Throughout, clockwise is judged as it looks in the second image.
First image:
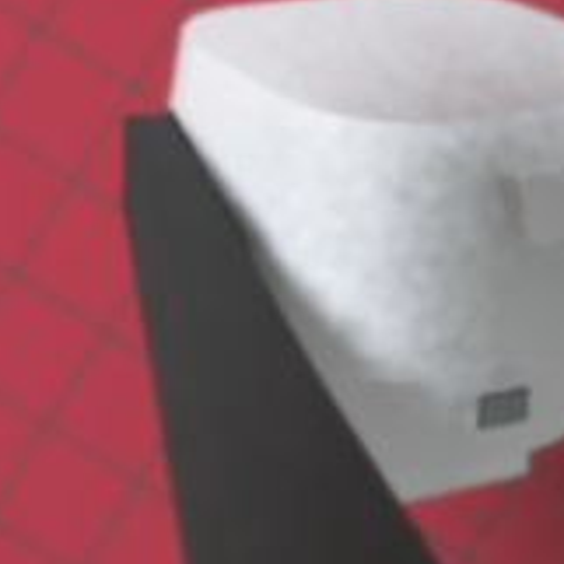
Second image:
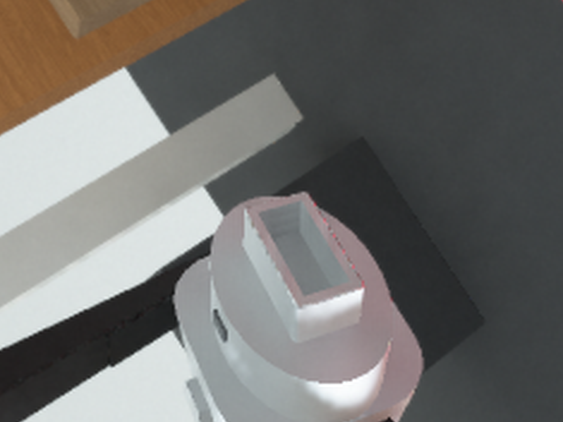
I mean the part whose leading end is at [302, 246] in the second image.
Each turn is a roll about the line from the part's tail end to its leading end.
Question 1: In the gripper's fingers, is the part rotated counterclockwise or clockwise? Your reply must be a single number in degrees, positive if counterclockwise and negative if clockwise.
-17
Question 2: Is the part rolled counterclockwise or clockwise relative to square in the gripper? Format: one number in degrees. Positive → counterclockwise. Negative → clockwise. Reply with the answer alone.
-17
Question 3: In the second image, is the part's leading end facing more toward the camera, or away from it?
Toward
